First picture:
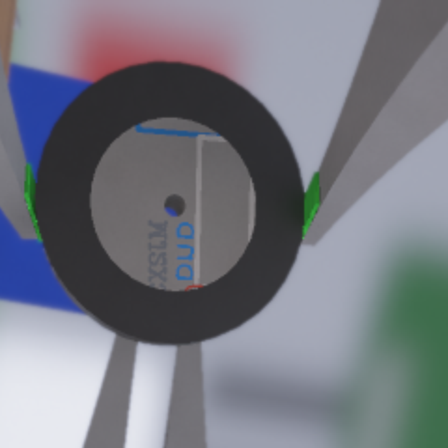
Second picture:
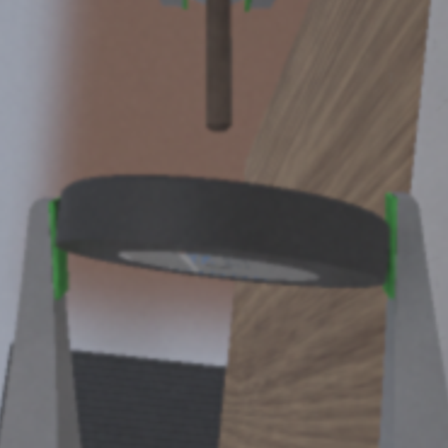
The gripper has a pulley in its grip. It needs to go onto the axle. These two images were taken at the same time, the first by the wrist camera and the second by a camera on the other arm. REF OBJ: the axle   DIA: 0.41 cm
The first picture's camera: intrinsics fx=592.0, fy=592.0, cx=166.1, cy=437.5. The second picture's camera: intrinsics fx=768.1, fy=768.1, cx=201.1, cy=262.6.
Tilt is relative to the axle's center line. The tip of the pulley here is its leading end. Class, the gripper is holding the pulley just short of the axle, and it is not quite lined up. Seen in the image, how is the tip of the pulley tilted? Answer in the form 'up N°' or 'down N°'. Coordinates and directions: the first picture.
up 2°
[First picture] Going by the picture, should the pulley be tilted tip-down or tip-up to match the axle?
tip-down
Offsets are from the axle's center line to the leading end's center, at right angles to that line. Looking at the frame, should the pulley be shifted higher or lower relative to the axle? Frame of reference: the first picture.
Lower
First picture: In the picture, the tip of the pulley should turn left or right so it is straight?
right
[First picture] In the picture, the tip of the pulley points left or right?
left
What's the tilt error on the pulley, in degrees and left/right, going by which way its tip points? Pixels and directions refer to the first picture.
6° left
